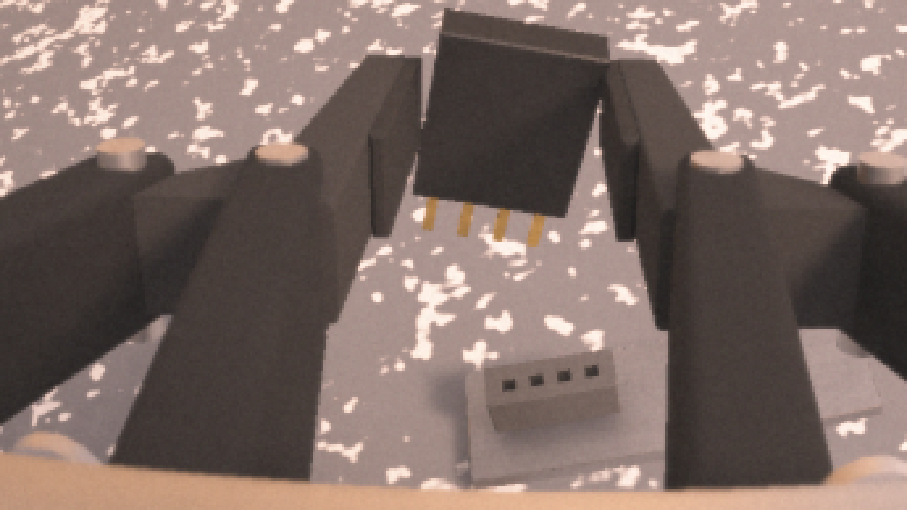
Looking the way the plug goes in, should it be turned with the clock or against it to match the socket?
Against it

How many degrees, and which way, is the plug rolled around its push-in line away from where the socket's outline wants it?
6° clockwise.

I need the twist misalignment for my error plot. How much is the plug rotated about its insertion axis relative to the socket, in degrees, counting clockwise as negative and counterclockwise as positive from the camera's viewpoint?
-6°

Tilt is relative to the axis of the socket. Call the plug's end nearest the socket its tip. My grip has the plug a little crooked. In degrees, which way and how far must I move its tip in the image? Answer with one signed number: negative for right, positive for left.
-21°

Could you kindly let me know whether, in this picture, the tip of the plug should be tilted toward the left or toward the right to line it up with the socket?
The tip should be tilted toward the right.

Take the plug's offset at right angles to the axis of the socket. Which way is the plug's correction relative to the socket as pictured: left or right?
Right

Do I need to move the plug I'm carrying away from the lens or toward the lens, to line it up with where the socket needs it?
I need to move it away from the lens.
